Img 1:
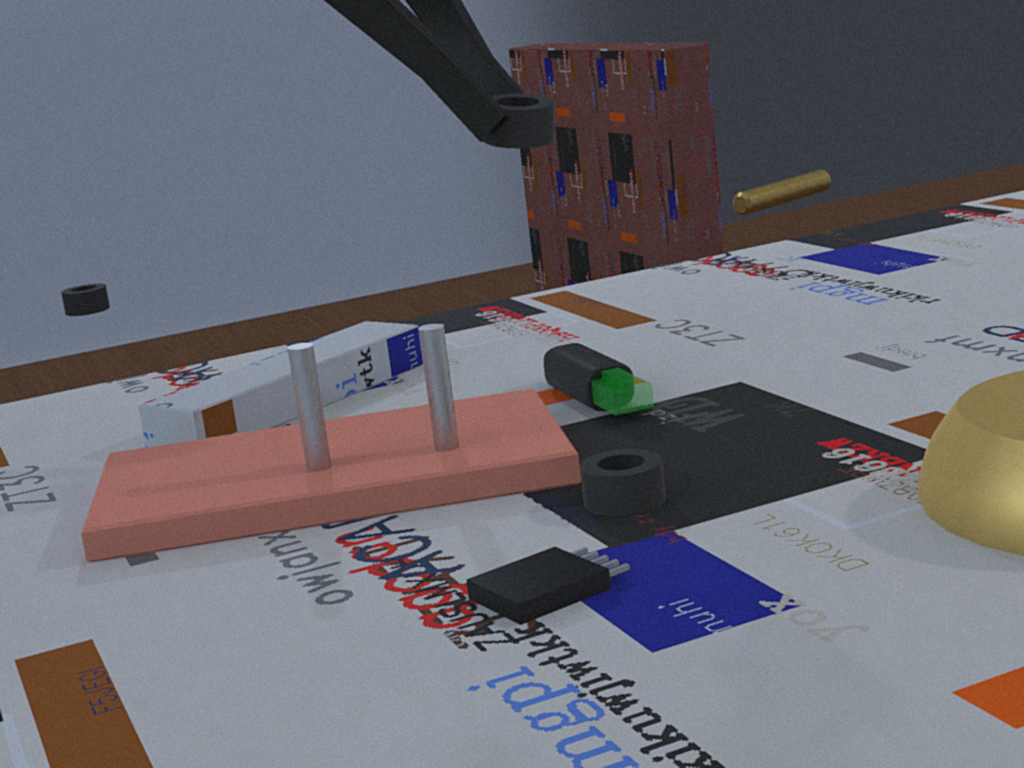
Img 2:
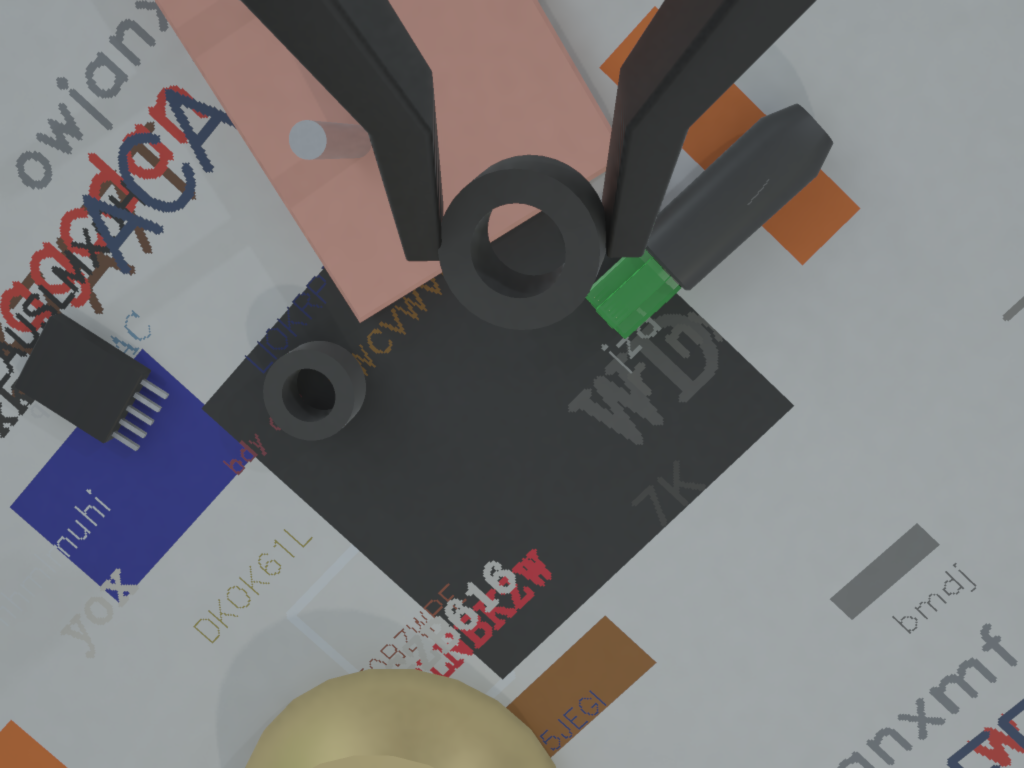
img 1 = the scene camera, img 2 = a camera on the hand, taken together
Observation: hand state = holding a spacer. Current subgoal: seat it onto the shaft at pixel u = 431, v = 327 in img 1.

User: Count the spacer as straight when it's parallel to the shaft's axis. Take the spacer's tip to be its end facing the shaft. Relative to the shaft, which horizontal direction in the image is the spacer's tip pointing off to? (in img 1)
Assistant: Left
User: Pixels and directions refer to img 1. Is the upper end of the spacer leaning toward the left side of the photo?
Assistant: No
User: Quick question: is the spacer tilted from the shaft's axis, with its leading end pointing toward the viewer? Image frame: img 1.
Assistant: No
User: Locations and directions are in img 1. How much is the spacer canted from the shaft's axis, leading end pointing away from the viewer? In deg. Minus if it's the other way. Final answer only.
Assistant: 8
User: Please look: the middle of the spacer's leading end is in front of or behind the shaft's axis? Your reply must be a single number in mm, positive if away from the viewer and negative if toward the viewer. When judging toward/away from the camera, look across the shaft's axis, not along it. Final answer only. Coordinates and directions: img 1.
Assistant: 31
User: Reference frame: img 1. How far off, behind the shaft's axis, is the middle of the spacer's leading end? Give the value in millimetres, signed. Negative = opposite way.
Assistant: 31
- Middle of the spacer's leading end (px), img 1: (517, 139)
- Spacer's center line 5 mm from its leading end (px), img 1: (517, 120)
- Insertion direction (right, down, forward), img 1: [0.11, 0.96, 0.26]
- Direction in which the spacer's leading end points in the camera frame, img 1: [0.00, 0.92, 0.39]
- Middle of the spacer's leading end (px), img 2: (532, 231)
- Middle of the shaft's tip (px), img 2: (307, 139)
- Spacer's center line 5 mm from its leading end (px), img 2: (525, 241)
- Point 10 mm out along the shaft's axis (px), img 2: (288, 139)
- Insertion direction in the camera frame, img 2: [0.10, -0.22, 0.97]
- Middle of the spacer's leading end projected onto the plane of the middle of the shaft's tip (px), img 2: (552, 212)
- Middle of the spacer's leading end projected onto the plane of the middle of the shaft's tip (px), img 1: (534, 287)
